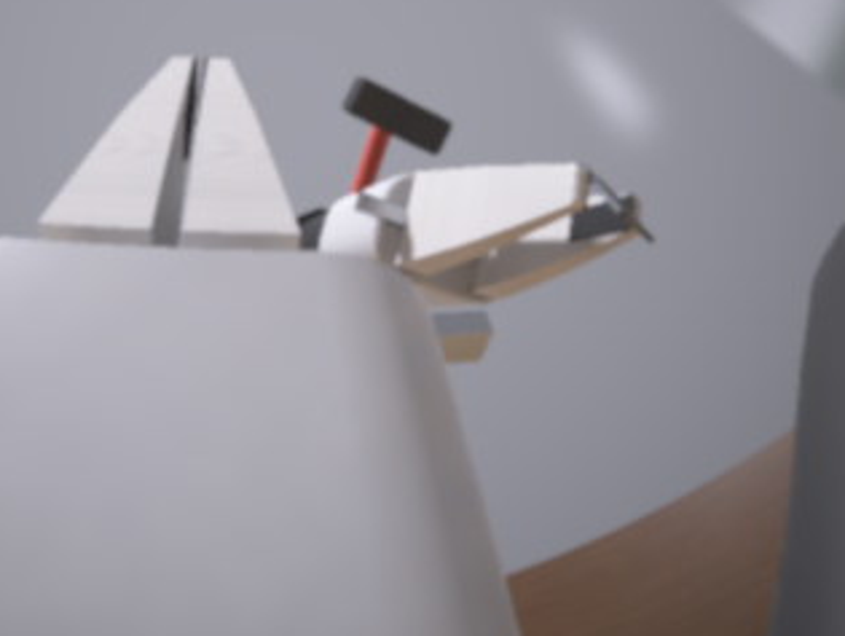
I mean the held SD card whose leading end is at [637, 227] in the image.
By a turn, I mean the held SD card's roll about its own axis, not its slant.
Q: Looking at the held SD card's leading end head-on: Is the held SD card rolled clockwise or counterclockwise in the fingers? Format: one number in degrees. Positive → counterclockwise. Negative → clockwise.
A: -11
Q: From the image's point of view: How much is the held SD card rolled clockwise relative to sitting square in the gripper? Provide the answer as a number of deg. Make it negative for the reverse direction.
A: 11
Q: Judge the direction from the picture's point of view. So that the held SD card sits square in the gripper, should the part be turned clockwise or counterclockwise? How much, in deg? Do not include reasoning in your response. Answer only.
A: counterclockwise, 11 degrees
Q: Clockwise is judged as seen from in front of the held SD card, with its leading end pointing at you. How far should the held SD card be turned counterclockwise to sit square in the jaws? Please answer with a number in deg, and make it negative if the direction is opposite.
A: 11
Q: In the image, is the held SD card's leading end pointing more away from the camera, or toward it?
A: toward
